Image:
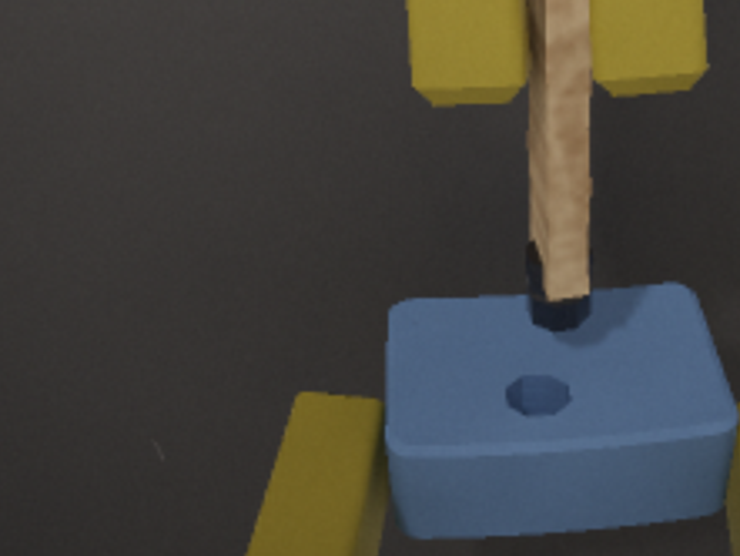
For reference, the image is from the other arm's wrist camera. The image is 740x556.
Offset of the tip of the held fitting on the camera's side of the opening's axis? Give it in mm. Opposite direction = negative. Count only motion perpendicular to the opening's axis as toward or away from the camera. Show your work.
Leading end at (558, 312), opening at (537, 395)
Gap along the axis ≈ 7.8 mm
Pushed straight in, it lands at (557, 361)
Its miss has a component of 33.9 px further from the camera
Scale that way ≈ 6.11 px/mm
Offset = 33.9 / 6.11 = 5.5 mm
Answer: -5.5
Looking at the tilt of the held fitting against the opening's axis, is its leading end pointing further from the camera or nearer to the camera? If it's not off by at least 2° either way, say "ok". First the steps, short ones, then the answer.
If it were straight, the held fitting would be seen about 48° from end-on
It's seen about 45° from end-on
Its tail end leans 48 - 45 = 3° nearer to the camera, so its leading end points further from the camera
Answer: further
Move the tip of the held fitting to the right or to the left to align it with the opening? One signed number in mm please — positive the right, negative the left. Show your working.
Leading end at (558, 312), opening at (537, 395)
Gap along the axis ≈ 7.8 mm
Pushed straight in, it lands at (557, 361)
Its miss has a component of 19.5 px to the right
Scale that way ≈ 9.51 px/mm
Offset = 19.5 / 9.51 = 2.1 mm
Answer: -2.1
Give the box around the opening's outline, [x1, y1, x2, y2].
[505, 374, 570, 416]
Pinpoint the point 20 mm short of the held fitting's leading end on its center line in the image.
(558, 174)
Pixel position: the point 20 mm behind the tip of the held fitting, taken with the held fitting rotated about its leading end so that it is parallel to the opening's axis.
(561, 168)
